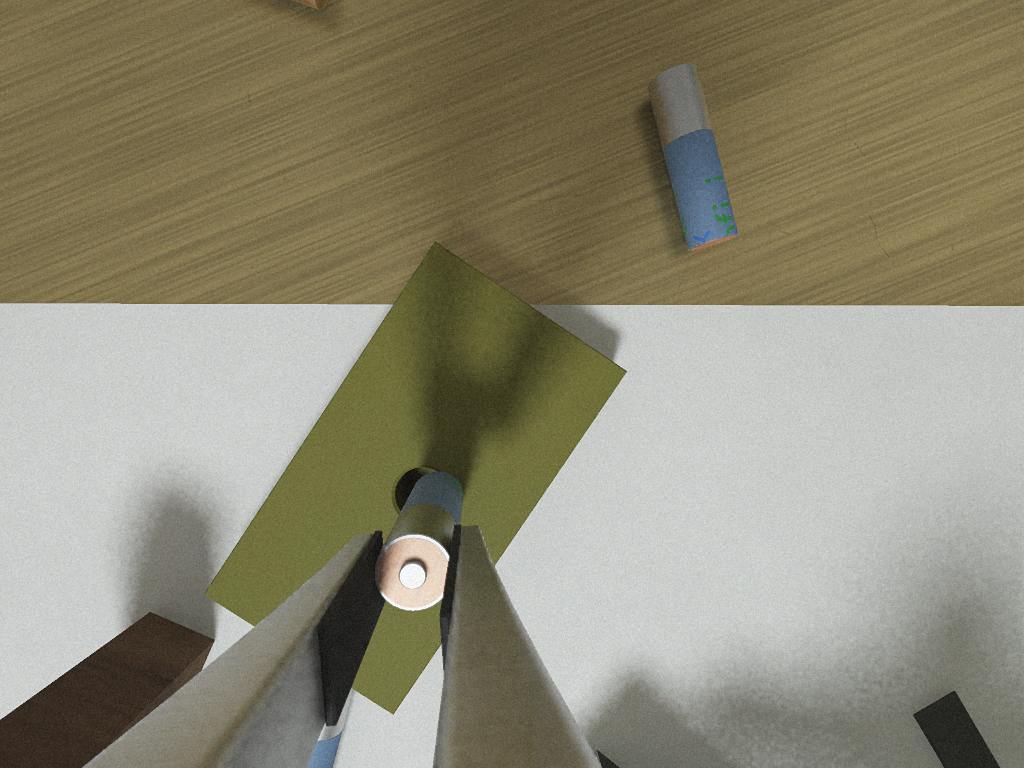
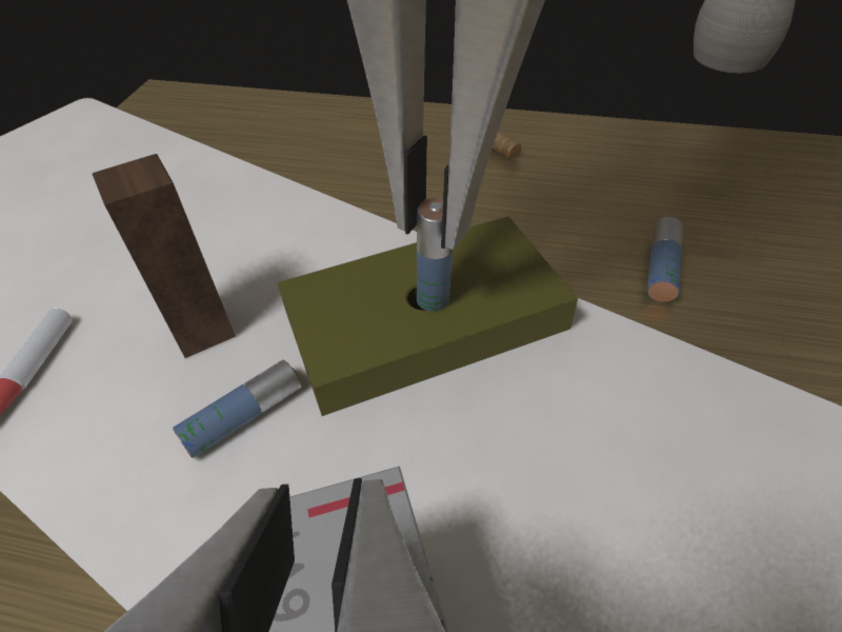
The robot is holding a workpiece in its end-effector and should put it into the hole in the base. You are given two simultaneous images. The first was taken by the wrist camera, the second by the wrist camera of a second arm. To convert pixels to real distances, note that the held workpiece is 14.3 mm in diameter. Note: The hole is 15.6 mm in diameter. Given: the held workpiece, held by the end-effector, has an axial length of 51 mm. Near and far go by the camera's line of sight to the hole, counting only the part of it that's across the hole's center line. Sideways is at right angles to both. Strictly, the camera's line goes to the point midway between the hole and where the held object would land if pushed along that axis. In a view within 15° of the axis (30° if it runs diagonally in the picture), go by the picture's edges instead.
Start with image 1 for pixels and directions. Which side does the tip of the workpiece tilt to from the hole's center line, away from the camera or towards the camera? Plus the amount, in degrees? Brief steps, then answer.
If it were straight, the workpiece would be seen about 17° from end-on
It's seen about 16° from end-on
Its tail end leans 17 - 16 = 1° towards the camera, so its tip points away from the camera
Answer: away, 1°
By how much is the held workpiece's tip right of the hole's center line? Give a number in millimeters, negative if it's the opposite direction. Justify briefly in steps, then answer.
Tip at (437, 496), hole at (422, 495)
Gap along the axis ≈ 0.4 mm
Pushed straight in, it lands at (438, 496)
Its miss has a component of 14.3 px right
Scale that way ≈ 3.57 px/mm
Offset = 14.3 / 3.57 = 4.0 mm
Answer: 4.0
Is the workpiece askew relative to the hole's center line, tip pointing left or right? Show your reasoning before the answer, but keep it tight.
Tip at (437, 496)
50 mm back along its center line: (413, 573)
If it were straight, that would be at (401, 573)
The difference has a component of 10.6 px right
At about 5.56 px/mm, that's 10.6 / 5.56 = 1.9 mm
Its tail end leans asin(1.9 / 50) = 2° that way, so its tip points left
Answer: left
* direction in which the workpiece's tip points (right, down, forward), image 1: [-0.05, -0.05, 1.00]
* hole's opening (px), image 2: (424, 296)
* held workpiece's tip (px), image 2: (433, 299)
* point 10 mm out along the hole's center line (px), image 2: (424, 279)
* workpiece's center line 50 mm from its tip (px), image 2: (436, 208)
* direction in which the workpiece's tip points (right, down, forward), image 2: [-0.01, 0.66, 0.75]
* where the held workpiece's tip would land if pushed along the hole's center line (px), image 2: (433, 300)
